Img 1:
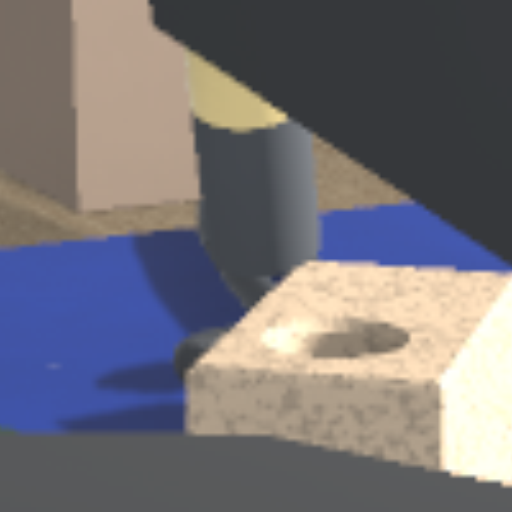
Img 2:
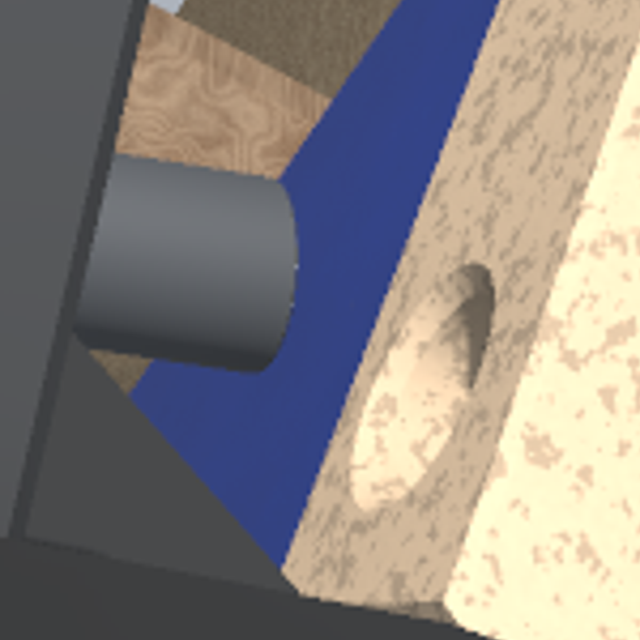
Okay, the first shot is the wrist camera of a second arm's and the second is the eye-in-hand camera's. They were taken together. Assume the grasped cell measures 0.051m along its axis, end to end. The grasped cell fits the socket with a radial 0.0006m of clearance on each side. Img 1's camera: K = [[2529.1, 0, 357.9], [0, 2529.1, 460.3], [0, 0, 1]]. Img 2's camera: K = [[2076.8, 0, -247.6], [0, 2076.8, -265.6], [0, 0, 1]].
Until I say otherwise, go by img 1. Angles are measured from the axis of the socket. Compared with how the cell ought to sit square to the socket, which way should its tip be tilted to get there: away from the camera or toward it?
Toward it
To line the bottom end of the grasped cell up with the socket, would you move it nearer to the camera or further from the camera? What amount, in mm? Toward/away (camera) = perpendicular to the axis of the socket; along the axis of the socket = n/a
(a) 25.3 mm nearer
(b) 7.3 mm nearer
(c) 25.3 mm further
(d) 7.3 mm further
b
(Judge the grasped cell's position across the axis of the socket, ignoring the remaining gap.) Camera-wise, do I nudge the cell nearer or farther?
nearer
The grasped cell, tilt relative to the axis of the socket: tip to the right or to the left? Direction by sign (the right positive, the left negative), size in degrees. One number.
4.2
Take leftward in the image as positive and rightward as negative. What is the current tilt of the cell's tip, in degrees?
-4.2°
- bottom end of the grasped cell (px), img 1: (264, 247)
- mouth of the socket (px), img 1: (336, 337)
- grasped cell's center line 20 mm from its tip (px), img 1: (250, 109)
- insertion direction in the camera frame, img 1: [-0.01, 0.95, 0.32]
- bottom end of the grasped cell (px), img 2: (265, 275)
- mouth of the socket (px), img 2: (420, 385)
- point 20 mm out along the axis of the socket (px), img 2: (157, 240)
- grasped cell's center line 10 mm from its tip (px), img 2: (134, 254)
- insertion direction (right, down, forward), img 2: [0.88, 0.47, -0.09]
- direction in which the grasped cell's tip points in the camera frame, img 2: [0.98, 0.17, 0.07]
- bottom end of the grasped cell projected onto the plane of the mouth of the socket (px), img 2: (383, 340)
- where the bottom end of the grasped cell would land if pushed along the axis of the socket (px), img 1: (264, 321)
